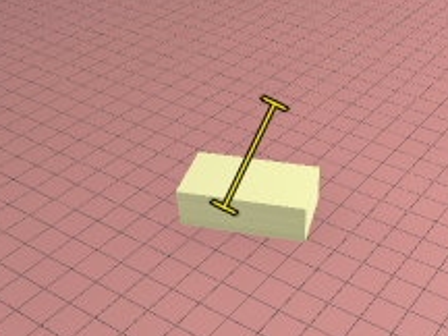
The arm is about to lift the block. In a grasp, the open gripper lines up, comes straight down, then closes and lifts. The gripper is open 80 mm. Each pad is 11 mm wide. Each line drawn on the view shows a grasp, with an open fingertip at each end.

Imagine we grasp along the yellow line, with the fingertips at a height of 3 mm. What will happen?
A finger hits the block on the way in.
